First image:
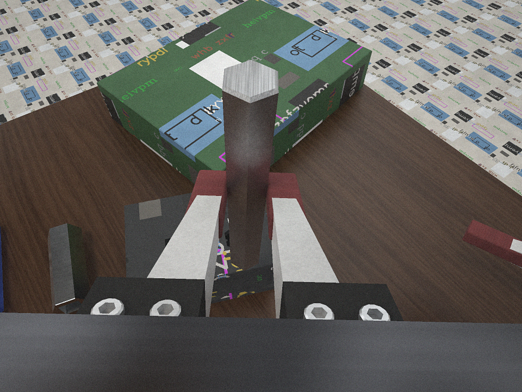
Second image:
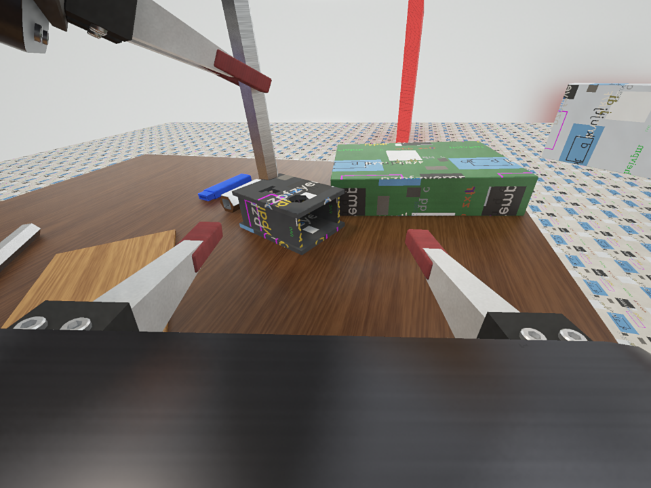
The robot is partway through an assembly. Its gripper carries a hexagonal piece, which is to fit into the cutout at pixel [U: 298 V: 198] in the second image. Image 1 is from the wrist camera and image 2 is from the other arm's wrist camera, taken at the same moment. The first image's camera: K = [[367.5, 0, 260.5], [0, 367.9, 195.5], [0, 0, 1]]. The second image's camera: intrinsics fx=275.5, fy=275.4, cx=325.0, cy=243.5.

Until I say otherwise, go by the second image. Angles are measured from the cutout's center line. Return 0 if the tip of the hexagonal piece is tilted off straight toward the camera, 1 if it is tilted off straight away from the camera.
1

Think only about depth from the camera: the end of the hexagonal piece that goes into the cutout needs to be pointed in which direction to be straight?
Toward the camera

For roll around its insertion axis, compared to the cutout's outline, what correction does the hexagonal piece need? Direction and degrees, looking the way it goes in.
Counterclockwise 14°

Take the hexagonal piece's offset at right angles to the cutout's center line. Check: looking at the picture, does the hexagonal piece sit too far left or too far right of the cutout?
Too far left

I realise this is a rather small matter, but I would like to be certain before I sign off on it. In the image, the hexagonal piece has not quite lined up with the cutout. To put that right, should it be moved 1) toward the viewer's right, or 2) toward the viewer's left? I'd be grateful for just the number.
1

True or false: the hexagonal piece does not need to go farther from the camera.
False

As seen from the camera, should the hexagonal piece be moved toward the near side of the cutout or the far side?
far

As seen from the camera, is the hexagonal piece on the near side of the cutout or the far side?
near
